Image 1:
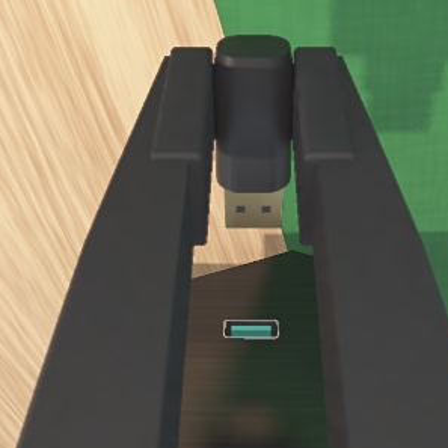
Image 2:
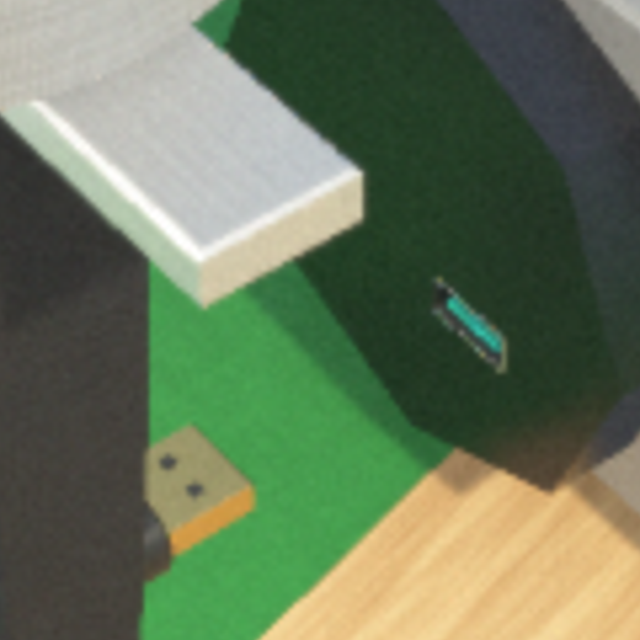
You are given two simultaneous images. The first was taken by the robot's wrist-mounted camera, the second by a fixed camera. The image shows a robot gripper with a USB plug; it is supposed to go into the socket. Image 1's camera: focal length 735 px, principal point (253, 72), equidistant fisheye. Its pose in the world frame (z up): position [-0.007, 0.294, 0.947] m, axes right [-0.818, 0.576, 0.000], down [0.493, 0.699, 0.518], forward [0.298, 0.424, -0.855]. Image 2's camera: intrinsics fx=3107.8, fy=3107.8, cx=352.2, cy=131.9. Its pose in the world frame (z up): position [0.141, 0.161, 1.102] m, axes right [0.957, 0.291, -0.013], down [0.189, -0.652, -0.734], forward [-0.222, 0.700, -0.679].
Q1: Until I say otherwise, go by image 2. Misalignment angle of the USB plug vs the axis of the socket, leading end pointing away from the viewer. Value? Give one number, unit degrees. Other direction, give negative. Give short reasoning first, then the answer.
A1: If it were straight, the USB plug would be seen about 69° from end-on
It's seen about 69° from end-on
Its tail end leans 69 - 69 = 0°
=> 0

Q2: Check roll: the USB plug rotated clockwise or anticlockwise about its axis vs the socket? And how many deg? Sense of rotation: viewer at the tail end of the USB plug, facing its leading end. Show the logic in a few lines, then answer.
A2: Across its leading end, its midline runs from (192, 434) to (254, 496)
Matched to the socket, that would run from (192, 434) to (254, 496)
So it's rolled about 0°
=> 0 degrees
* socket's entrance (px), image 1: (251, 328)
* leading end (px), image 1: (253, 221)
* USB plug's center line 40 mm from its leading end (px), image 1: (253, 59)
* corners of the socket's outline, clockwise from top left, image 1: (225, 320), (277, 320), (277, 337), (224, 336)
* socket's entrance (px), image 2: (468, 324)
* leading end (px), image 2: (223, 465)
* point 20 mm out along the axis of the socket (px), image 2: (335, 400)
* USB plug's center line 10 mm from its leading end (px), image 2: (152, 507)
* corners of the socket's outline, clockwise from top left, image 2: (435, 278), (502, 339), (501, 370), (435, 309)
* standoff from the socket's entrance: 36.1 mm
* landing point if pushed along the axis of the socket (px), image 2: (467, 325)
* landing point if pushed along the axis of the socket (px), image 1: (251, 327)
